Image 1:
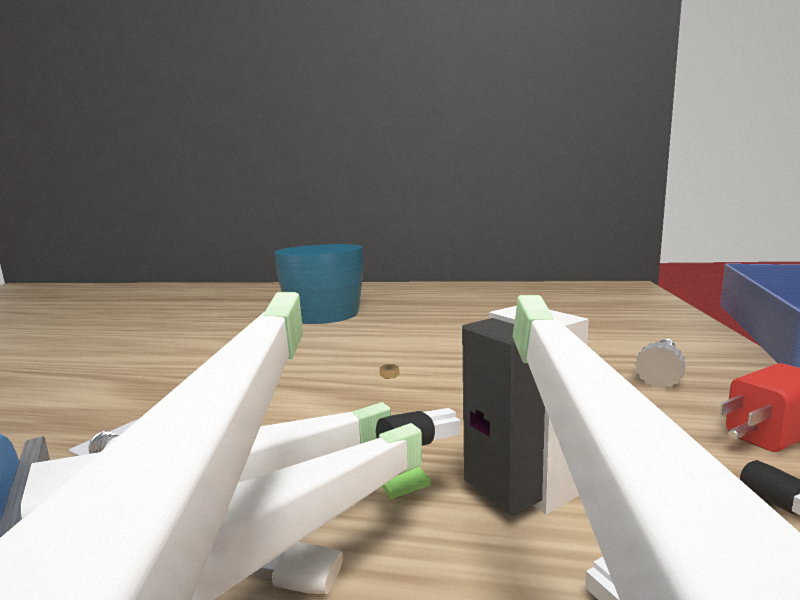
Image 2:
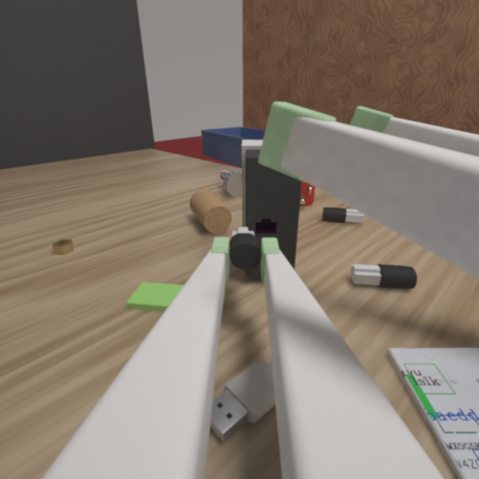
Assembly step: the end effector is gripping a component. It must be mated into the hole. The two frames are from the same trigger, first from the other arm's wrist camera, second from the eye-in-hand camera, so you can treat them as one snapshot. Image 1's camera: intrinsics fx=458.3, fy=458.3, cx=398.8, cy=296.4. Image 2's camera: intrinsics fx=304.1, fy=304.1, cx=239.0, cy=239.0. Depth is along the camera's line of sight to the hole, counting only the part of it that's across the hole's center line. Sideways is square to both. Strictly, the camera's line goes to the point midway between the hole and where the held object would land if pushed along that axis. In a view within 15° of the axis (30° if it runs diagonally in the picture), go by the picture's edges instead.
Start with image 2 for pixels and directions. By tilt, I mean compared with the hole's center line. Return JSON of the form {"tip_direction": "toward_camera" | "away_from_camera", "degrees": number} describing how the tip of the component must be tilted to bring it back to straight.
{"tip_direction": "toward_camera", "degrees": 10}

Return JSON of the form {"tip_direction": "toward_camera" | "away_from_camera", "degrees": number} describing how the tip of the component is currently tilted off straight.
{"tip_direction": "away_from_camera", "degrees": 10}

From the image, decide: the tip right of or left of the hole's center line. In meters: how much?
Left, 0.013 m

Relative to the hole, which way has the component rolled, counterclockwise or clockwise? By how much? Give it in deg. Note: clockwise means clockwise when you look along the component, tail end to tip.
Clockwise, 1°

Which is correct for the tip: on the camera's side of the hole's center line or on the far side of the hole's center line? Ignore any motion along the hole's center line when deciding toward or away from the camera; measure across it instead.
Far side

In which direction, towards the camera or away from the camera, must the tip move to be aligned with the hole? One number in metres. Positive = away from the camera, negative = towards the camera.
-0.002

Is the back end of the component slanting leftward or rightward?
It slants rightward.

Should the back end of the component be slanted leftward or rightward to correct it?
It should be slanted leftward.
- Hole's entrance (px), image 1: [479, 423]
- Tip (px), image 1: [451, 422]
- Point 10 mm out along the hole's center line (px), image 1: [461, 430]
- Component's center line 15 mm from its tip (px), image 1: [424, 427]
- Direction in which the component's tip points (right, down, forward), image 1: [0.81, 0.02, 0.58]
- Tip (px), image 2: [242, 236]
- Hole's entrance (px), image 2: [266, 227]
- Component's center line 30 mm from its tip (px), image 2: [245, 253]
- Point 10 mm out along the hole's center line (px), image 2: [267, 235]
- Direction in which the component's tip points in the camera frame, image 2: [-0.03, -0.27, 0.96]
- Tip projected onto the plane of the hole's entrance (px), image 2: [242, 233]
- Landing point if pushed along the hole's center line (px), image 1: [459, 418]
